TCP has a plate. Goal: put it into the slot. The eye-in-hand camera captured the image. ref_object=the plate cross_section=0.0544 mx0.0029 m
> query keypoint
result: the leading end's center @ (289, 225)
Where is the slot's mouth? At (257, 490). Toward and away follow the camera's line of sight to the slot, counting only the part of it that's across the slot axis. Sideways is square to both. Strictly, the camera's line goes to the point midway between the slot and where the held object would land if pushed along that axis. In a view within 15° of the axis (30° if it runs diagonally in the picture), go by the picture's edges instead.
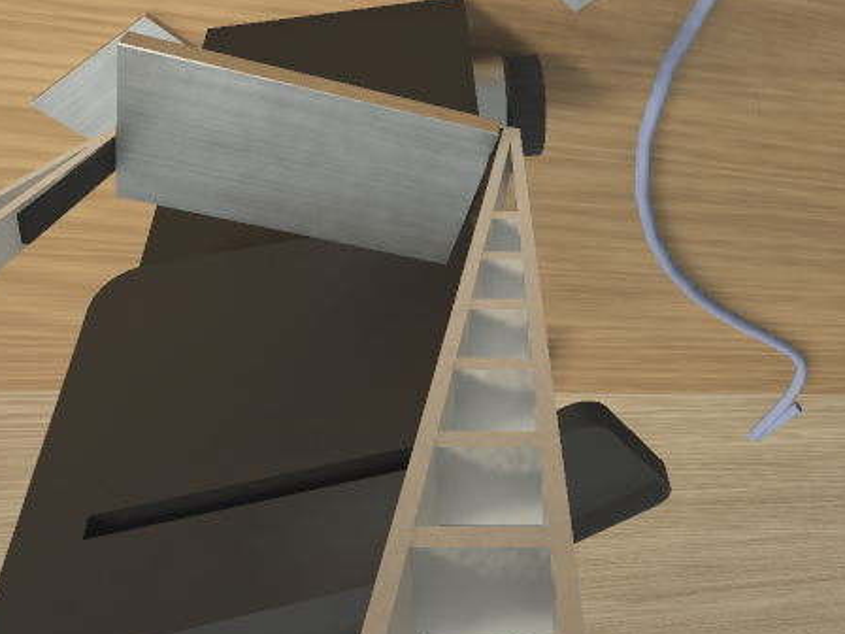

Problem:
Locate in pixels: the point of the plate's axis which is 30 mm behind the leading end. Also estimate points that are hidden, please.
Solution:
(313, 108)
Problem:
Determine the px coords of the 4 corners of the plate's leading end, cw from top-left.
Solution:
(124, 182), (448, 250), (445, 265), (115, 197)
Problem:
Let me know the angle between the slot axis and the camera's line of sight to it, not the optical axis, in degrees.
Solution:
31°
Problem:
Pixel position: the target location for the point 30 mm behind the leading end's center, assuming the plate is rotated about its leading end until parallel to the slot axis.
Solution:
(245, 92)
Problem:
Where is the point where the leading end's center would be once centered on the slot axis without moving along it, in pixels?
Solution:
(191, 353)
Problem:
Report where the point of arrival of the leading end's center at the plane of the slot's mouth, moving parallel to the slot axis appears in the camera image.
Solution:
(335, 364)
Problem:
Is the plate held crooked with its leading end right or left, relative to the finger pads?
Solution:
left
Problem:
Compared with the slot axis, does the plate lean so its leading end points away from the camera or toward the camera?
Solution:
away
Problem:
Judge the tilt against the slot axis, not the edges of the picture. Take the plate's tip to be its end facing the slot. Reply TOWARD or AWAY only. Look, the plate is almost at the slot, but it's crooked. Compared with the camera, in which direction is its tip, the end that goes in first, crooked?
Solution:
AWAY
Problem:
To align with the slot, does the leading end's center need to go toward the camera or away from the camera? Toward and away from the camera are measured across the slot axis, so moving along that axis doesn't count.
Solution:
toward
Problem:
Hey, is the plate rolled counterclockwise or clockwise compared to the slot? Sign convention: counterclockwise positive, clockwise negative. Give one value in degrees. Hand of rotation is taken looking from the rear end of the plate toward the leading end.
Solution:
-12
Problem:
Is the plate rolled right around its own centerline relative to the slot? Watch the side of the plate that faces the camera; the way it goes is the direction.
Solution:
no
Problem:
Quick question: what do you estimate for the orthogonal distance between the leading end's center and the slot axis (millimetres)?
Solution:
24.3 mm
